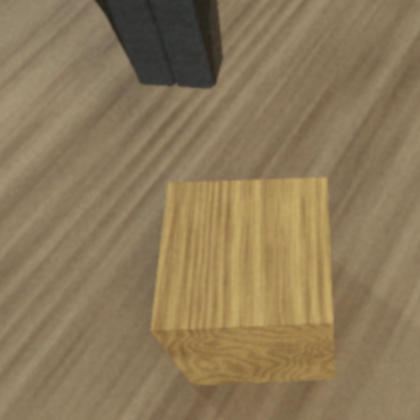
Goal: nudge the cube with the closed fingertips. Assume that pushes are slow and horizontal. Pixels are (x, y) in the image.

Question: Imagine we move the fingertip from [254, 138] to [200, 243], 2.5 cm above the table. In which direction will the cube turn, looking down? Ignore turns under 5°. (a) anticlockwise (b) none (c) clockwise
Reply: a
